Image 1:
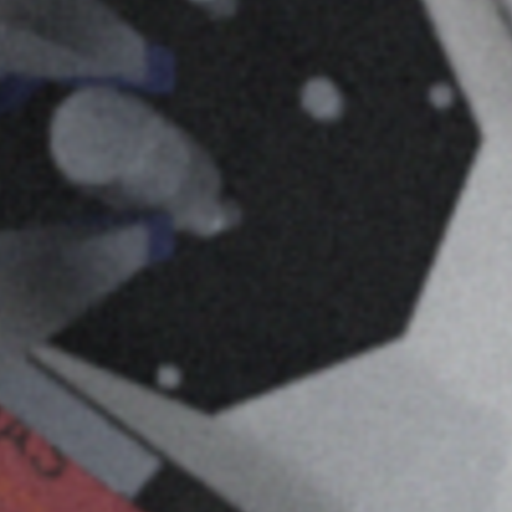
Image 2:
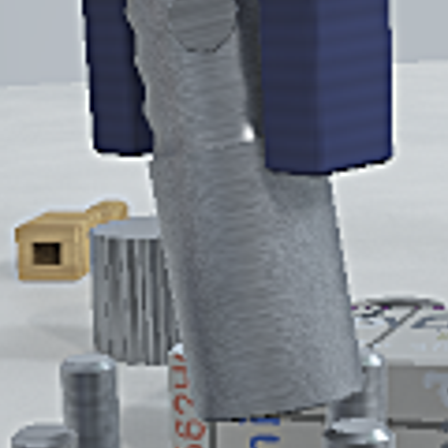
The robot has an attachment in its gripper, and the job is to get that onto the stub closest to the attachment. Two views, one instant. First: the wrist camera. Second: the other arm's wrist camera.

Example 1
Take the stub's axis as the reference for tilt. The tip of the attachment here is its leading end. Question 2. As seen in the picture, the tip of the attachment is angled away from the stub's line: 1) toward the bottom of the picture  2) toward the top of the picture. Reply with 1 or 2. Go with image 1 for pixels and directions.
1
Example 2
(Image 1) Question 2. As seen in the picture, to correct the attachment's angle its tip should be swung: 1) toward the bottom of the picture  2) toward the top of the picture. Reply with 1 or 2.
2
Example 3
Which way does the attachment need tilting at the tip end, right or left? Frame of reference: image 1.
Left
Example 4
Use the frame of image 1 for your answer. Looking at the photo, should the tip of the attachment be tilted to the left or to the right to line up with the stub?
To the left.
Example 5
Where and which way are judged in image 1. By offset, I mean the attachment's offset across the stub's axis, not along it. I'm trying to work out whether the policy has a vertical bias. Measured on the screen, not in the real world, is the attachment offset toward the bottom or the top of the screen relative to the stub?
Top
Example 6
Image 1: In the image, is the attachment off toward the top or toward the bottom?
Top
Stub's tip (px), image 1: [203, 217]
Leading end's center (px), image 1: [175, 185]
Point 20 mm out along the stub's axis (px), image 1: [181, 222]
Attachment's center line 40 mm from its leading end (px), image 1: [107, 140]
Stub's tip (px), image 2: [357, 425]
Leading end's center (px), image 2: [279, 401]
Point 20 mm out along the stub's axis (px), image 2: [356, 212]
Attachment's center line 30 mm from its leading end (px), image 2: [223, 83]
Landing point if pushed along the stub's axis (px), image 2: [279, 424]
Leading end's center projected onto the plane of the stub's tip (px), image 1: [178, 185]
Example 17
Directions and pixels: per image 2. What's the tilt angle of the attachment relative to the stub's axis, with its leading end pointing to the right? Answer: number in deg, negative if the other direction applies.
9
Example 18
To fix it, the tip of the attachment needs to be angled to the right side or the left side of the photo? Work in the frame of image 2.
It needs to be angled to the left side.
